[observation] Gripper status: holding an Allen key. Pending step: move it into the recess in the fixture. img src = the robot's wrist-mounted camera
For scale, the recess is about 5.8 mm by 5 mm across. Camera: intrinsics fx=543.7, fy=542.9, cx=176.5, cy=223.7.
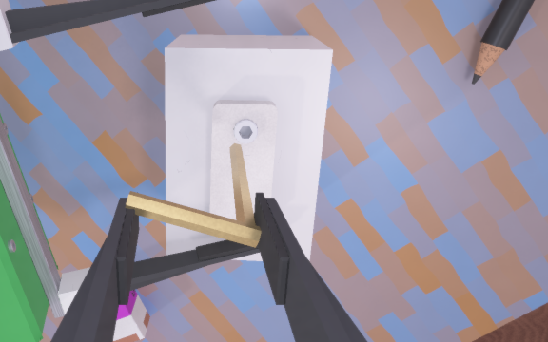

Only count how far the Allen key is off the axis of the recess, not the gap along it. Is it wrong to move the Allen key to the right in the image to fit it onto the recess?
No

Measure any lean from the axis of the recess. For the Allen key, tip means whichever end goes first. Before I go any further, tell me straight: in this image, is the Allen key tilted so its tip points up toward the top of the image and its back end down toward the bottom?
No

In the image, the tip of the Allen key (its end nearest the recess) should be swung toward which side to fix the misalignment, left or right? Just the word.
right

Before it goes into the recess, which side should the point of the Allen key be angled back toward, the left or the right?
It should be angled back toward the right.

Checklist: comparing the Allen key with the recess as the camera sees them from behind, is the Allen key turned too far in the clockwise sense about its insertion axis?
Yes

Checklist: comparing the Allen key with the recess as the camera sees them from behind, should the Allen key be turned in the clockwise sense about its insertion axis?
No
